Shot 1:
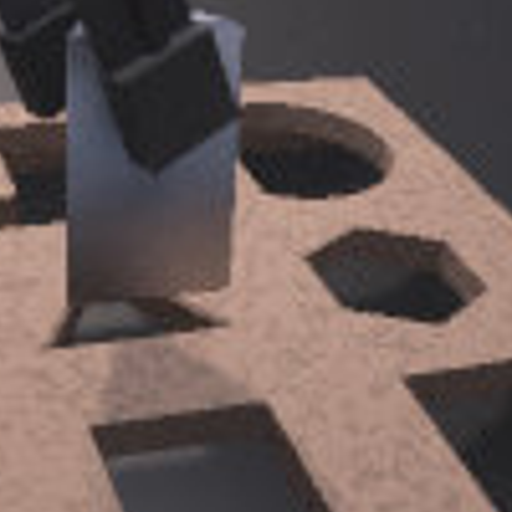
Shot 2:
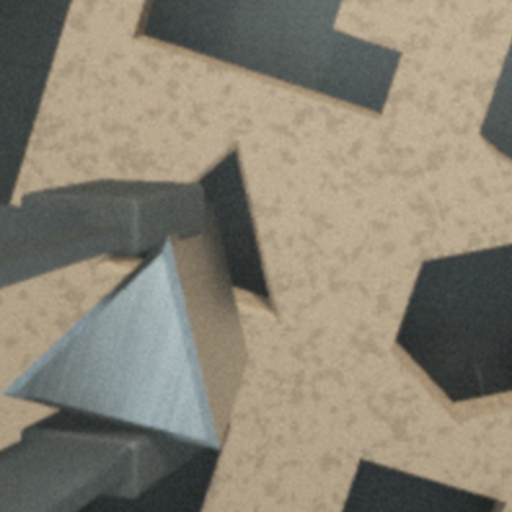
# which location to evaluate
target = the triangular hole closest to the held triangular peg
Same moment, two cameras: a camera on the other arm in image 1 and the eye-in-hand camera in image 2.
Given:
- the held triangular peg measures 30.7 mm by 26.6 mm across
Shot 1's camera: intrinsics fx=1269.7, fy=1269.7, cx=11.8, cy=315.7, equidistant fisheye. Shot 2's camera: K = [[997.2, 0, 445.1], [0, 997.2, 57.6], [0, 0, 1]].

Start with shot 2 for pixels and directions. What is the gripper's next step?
Swing the held triangular peg's back end 4.1° to the left and 8.2° toward the bottom of the picture, pivoting on its leading end. Move the held triangular peg 2.1 mm to the right and 5.6 mm toward the top of the picture. Then slide it straight in.
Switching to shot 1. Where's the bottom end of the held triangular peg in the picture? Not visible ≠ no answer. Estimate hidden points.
[134, 282]
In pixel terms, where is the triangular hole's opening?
[124, 306]
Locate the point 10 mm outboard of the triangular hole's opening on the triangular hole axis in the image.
[126, 262]
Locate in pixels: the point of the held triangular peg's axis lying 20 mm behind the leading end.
[136, 179]
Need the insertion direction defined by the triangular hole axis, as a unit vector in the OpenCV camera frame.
[0.00, 0.83, 0.56]
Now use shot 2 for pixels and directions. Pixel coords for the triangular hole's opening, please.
[204, 243]
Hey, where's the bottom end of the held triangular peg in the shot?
[183, 287]
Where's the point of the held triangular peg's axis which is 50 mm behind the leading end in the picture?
[129, 361]
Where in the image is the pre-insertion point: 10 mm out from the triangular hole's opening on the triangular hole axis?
[193, 259]
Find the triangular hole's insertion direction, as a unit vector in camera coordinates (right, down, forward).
[-0.04, -0.12, 0.99]
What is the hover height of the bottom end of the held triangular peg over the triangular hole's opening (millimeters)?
9.1 mm
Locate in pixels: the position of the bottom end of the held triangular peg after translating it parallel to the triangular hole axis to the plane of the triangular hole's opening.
[194, 270]
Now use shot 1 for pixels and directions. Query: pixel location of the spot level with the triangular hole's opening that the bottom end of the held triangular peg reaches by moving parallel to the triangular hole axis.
[132, 323]
